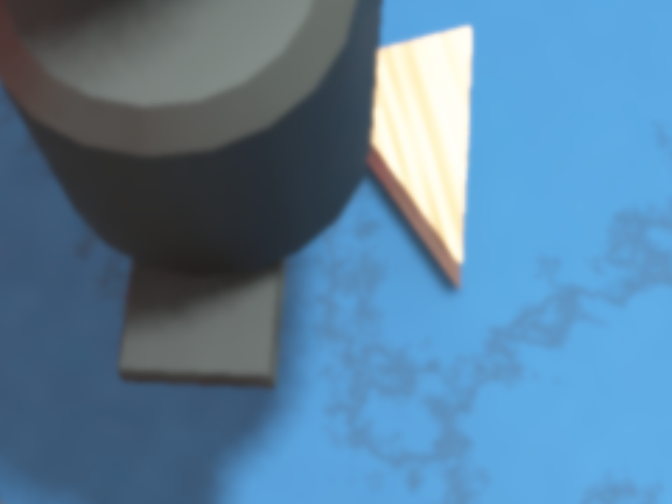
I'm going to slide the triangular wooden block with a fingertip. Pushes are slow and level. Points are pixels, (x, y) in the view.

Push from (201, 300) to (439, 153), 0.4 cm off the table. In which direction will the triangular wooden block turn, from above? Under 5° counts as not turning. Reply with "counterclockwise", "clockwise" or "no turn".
counterclockwise
